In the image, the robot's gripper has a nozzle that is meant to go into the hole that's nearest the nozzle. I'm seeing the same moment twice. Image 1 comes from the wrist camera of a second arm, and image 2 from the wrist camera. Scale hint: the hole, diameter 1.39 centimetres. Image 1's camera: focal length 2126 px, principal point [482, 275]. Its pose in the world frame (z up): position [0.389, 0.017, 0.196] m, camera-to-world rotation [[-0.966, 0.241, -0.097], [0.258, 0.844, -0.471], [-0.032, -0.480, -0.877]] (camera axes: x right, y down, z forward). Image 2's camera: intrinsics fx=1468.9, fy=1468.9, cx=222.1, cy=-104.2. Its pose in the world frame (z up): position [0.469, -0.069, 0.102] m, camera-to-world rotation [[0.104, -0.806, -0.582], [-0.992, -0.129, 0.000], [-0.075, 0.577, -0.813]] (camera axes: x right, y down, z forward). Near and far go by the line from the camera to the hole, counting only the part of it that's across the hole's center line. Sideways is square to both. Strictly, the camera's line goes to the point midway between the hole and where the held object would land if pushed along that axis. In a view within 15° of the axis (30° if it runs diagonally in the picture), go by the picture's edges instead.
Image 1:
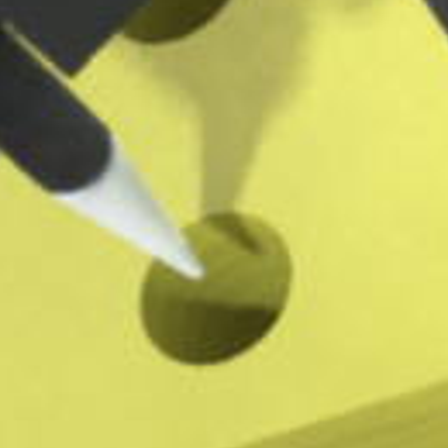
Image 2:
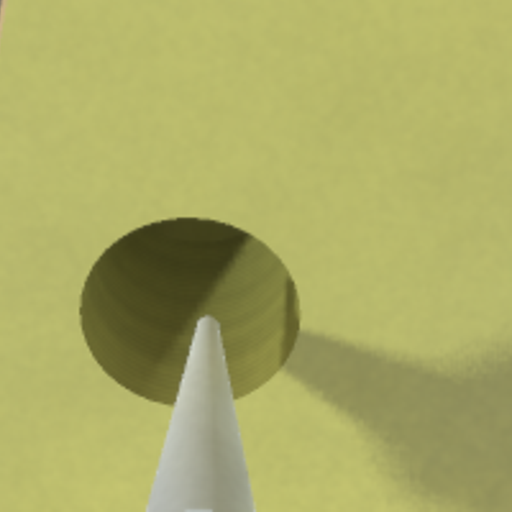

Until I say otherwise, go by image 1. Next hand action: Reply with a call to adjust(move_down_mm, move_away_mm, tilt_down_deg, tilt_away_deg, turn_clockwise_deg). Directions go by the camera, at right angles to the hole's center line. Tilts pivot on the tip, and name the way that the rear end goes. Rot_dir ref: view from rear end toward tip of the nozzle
adjust(0.0, -1.3, 0, 0, 0)
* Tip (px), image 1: [196, 270]
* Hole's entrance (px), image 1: [215, 287]
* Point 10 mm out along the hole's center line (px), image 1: [160, 236]
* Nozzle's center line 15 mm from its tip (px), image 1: [109, 189]
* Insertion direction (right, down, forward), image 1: [0.32, 0.41, 0.85]
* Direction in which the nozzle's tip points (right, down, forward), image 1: [0.33, 0.41, 0.85]
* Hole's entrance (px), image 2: [190, 314]
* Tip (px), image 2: [207, 325]
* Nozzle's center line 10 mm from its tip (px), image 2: [204, 432]
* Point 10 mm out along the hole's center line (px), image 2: [183, 418]
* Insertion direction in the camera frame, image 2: [0.02, -0.31, 0.95]
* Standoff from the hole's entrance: 1.8 mm
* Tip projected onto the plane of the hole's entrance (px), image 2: [208, 308]
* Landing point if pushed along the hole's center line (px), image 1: [206, 279]
